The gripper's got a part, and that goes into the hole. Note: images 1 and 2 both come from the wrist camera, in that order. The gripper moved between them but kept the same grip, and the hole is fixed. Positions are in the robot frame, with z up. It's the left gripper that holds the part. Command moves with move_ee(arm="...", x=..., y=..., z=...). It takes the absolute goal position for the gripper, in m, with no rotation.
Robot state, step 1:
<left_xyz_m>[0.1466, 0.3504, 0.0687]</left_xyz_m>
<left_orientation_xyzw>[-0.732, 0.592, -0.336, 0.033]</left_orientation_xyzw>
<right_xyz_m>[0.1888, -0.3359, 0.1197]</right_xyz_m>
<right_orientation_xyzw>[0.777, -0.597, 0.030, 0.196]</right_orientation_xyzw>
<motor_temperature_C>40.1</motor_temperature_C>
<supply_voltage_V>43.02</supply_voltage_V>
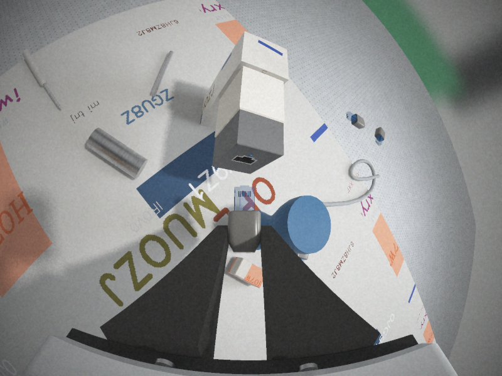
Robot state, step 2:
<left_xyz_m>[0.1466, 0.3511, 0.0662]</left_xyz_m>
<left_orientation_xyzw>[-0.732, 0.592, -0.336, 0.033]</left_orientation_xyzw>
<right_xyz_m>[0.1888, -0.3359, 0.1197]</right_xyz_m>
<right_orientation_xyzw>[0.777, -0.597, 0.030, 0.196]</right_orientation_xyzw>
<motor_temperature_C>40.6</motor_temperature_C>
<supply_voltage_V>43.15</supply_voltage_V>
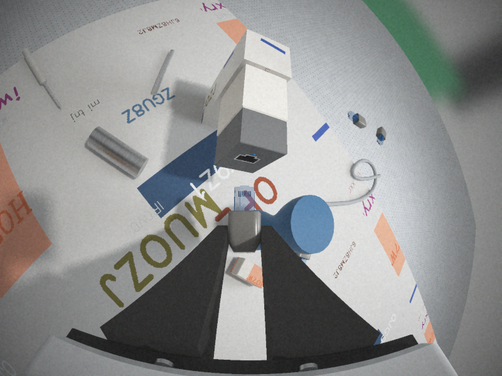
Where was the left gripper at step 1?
[0.1466, 0.3504, 0.0687]
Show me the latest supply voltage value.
43.15 V
